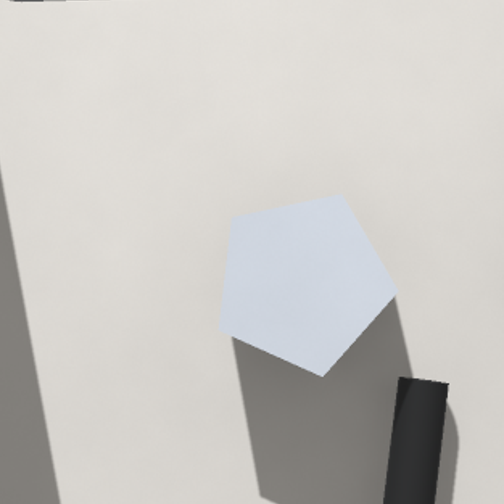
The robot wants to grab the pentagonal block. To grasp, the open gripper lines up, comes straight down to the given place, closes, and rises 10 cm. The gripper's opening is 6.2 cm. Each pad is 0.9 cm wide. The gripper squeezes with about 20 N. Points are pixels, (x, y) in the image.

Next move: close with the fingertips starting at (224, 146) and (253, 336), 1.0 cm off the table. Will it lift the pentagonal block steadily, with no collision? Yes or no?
No
